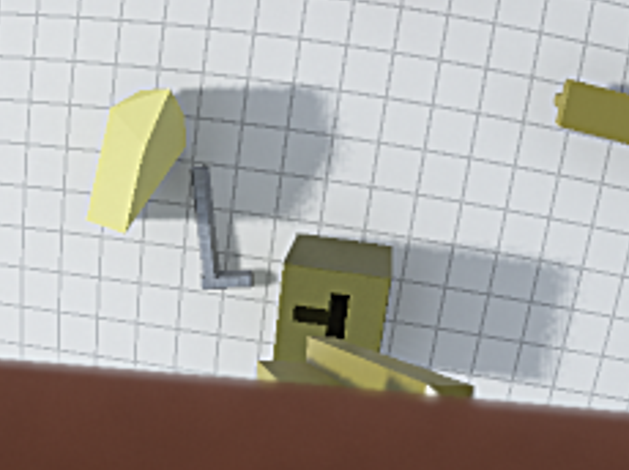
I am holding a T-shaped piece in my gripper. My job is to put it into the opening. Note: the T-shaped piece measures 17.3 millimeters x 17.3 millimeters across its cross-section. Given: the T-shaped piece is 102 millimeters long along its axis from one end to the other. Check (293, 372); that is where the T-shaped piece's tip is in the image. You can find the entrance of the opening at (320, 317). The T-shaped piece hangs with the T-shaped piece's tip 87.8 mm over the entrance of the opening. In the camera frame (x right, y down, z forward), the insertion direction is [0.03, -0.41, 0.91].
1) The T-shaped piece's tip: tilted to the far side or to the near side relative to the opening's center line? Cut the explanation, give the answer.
Far side
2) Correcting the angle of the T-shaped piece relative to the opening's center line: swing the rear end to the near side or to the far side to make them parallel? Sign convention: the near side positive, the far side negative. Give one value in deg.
-20
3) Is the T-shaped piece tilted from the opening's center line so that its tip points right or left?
Left
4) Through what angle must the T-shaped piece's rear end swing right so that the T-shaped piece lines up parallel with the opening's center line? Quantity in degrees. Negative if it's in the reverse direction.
-9
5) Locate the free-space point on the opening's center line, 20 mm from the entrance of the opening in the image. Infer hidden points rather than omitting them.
(314, 337)
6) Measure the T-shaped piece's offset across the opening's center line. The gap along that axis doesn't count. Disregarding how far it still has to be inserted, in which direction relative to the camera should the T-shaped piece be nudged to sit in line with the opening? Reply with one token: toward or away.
away
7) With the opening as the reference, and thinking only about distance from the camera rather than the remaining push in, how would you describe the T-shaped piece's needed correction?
Further from the camera
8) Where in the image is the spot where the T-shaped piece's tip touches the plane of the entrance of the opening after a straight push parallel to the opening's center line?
(323, 270)
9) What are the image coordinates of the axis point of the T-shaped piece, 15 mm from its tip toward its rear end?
(302, 379)
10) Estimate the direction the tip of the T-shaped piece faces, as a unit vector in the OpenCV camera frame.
[-0.20, -0.13, 0.97]
